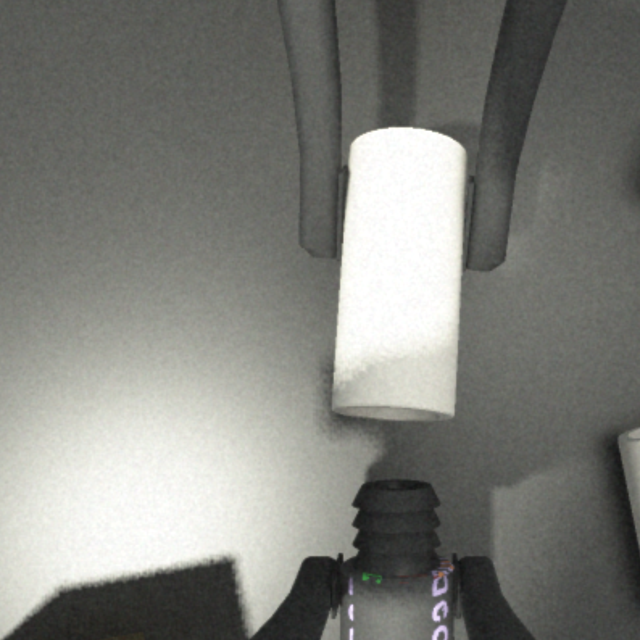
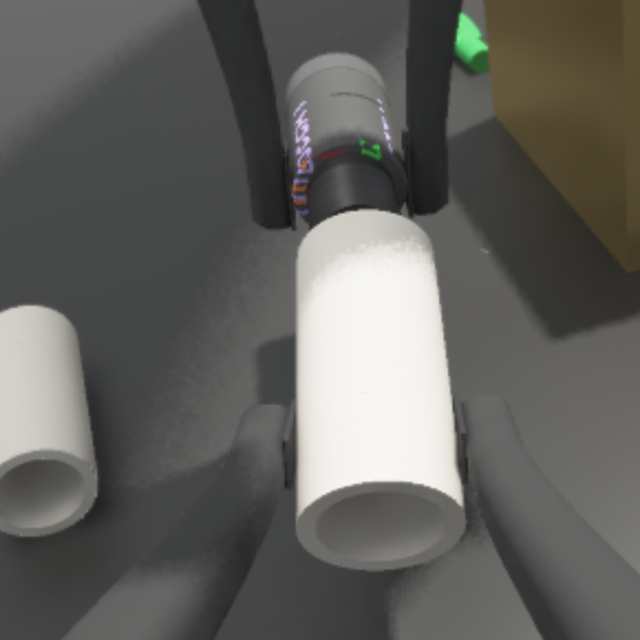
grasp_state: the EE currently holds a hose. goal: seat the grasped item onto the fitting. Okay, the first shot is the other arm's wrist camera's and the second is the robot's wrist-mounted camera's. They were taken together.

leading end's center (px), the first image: (392, 414)
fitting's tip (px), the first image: (396, 484)
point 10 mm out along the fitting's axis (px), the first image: (395, 431)
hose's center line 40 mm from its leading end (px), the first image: (405, 201)
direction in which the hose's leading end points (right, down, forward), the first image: [-0.06, 0.99, -0.12]
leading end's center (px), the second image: (365, 258)
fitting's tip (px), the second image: (357, 236)
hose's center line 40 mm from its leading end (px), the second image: (377, 469)
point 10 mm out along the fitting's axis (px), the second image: (362, 268)
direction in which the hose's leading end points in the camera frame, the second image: [-0.04, -0.68, 0.73]
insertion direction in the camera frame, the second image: [-0.10, -0.52, 0.85]
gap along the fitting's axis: 1.36 cm
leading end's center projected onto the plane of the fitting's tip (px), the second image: (358, 213)
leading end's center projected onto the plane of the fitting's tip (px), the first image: (393, 489)
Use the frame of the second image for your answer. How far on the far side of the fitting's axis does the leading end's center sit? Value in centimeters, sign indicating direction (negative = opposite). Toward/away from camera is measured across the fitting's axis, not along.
-0.47
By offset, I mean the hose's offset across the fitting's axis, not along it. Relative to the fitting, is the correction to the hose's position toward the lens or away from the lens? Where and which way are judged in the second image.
Away from the lens
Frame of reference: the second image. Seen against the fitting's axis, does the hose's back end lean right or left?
left
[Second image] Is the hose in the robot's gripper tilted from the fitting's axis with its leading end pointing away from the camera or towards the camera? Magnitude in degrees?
towards, 11 deg
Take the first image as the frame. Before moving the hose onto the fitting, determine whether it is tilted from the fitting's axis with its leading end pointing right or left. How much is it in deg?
left, 4 deg
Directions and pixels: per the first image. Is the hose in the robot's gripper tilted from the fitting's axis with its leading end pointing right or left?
left
